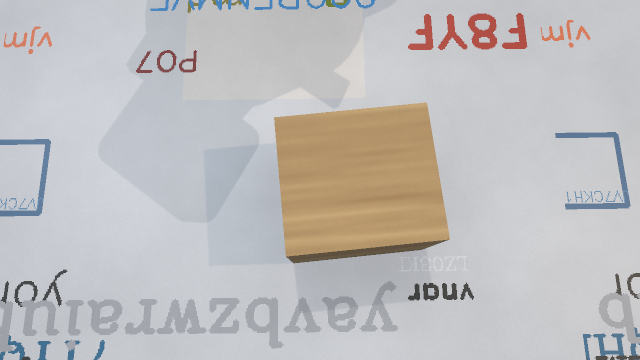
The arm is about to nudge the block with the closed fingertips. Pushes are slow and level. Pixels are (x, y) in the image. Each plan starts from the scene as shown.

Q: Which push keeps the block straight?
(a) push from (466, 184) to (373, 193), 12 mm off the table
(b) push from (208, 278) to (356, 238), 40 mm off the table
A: (a)
